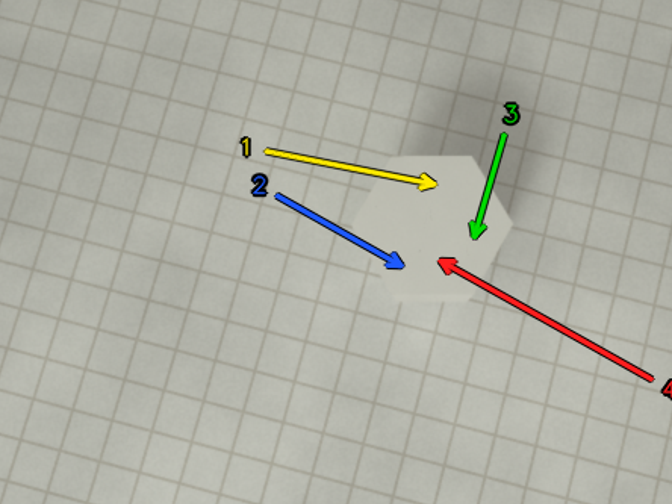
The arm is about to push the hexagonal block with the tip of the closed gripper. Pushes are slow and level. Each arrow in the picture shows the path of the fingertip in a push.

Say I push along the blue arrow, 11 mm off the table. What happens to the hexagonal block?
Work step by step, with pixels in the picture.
The push goes from (277, 196) to (401, 265).
In the picture, it goes mostly right.
The center of mass is at (431, 233).
The push's line passes below the center of mass.
Pushing right, below the center of mass, turns it counterclockwise.
Answer: It slides, and turns counterclockwise by about 30° (seen from above).
